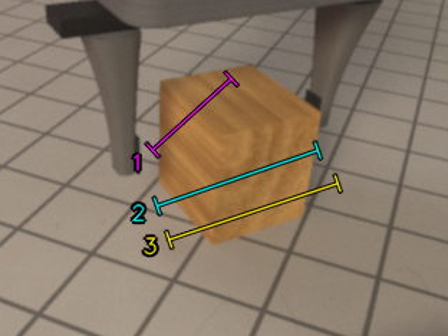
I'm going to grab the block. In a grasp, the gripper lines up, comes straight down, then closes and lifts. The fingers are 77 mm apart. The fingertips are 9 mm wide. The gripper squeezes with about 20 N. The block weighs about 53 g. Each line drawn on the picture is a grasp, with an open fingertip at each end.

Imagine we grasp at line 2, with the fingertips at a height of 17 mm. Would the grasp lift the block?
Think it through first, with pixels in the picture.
Open fingertips: [157, 205] and [317, 150]
Way in: clear.
The fingers overlap it by 29 mm from their tips.
Width at the pads: 41 mm
Once gripped, the pads press on it about 5° from head-on.
Weight: about 53 g
Center of mass: [232, 149], 10 mm horizontally from the middle of where it's gripped
The pads can hold that.
Answer: Yes
